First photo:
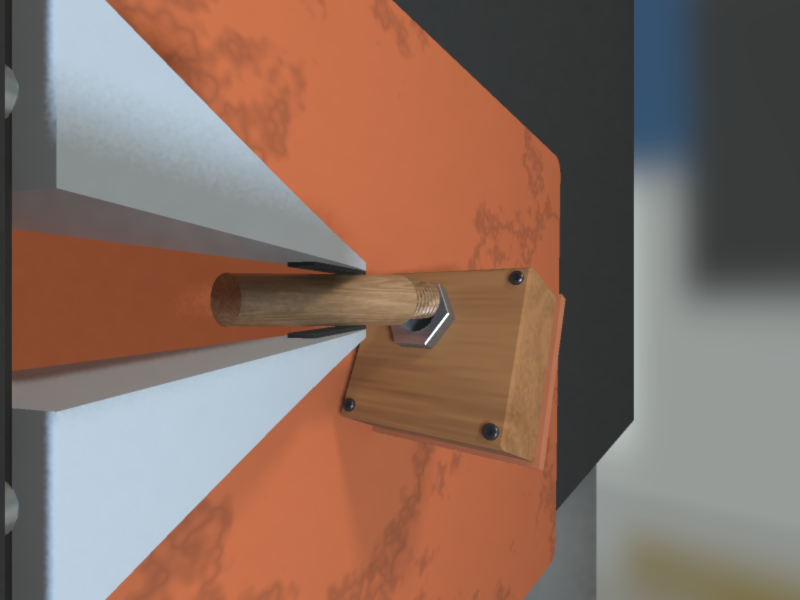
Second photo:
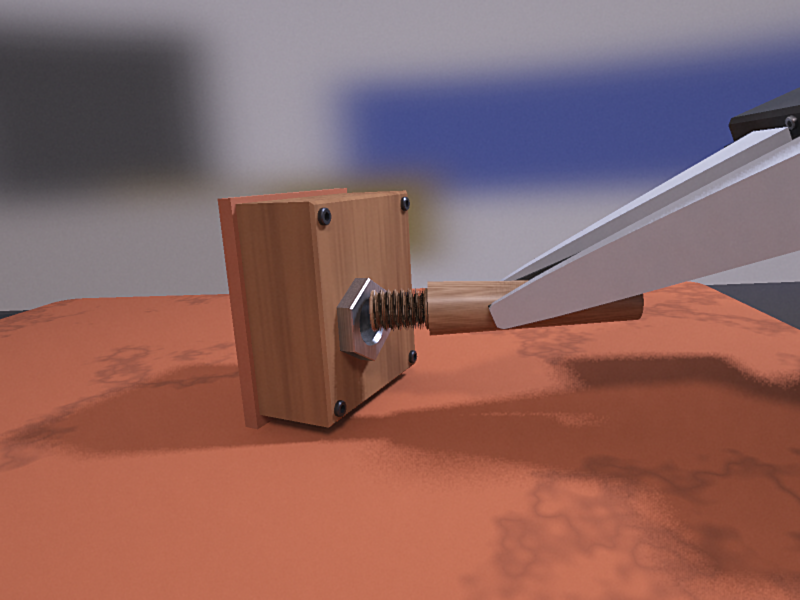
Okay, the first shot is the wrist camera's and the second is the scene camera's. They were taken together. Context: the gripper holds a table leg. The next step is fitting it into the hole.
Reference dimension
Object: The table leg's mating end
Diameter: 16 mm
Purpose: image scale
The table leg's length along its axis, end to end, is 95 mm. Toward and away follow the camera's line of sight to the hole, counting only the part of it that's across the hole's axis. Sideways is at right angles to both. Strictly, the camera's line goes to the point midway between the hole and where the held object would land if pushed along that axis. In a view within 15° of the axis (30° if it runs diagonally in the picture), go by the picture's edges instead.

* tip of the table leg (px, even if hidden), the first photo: x=425, y=299
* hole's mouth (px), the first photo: x=416, y=312
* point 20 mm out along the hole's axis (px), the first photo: x=390, y=294
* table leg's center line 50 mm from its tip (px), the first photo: x=345, y=299
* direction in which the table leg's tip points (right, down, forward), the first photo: [0.60, 0.00, 0.80]
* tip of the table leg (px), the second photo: x=372, y=310
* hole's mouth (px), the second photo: x=372, y=320
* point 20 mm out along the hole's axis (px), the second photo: x=419, y=324
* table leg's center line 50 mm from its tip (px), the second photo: x=508, y=305
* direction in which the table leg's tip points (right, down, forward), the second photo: [-1.00, 0.04, 0.08]
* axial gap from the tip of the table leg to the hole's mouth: 3.0 mm
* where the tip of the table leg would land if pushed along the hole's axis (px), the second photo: x=365, y=310
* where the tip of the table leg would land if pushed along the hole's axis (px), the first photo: x=428, y=302
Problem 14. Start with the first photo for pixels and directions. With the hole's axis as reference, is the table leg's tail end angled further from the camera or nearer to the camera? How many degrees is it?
nearer, 12°
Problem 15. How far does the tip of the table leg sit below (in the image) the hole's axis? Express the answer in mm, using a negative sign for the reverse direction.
-6.8
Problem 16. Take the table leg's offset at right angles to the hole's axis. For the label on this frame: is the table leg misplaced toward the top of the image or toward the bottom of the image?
Top
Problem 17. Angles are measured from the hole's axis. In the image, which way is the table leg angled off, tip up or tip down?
Tip up
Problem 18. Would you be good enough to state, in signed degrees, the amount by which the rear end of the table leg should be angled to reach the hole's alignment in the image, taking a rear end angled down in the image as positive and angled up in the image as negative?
-20°
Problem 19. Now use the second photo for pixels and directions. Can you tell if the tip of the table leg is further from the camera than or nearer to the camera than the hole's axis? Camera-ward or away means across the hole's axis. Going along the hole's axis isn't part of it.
nearer
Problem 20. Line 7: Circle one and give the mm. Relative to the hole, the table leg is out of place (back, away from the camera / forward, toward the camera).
Forward, toward the camera, 6.2 mm
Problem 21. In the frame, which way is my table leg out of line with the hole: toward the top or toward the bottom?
top
